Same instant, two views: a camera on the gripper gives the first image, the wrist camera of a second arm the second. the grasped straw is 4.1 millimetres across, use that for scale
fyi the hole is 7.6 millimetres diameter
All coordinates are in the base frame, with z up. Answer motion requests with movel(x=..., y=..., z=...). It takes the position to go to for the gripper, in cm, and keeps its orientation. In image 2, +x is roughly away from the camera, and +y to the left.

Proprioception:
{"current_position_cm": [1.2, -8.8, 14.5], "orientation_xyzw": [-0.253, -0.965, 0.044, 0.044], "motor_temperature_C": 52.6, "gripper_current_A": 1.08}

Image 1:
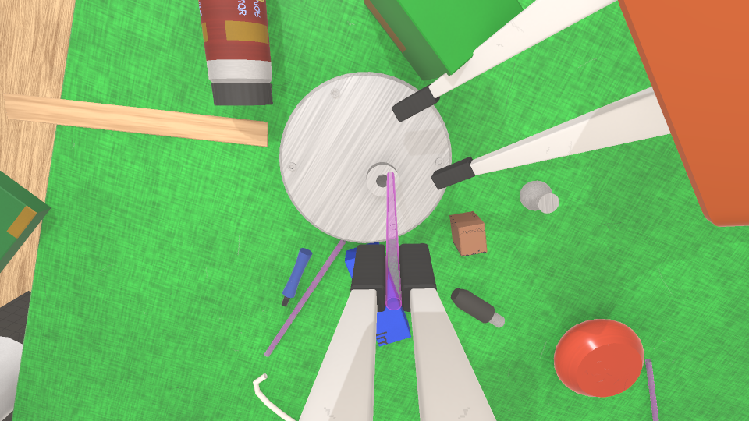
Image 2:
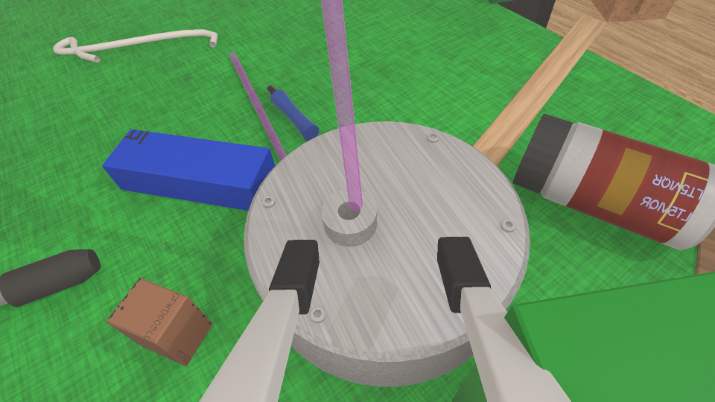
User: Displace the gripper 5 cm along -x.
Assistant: movel(x=-3.8, y=-8.8, z=14.5)

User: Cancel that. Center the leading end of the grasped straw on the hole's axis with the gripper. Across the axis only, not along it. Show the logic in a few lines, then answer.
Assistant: Now at [1.2, -8.8, 14.5]
Move by [0.6, 0.3, 0.0]
x: 1.2 + 0.6 = 1.8
y: -8.8 + 0.3 = -8.5
z: 14.5 + 0.0 = 14.5
=> movel(x=1.8, y=-8.5, z=14.5)
